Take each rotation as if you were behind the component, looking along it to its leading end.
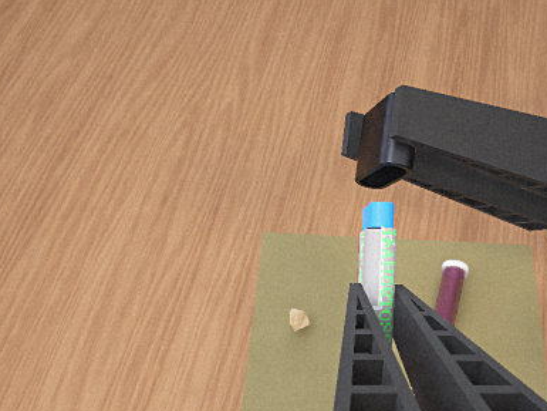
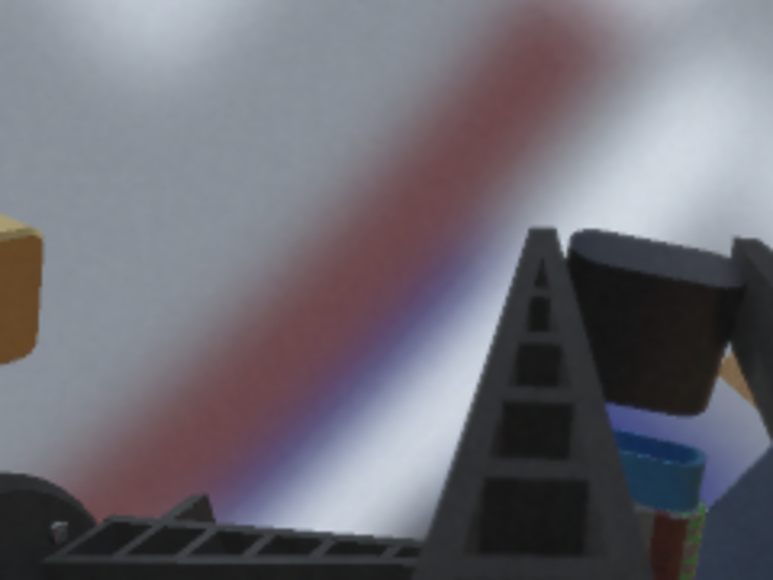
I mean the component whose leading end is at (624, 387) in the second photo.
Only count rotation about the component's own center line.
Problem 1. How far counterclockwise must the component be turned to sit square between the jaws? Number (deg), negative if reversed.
5
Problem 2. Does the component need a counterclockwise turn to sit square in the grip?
Yes
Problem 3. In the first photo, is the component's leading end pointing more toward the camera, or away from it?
Toward
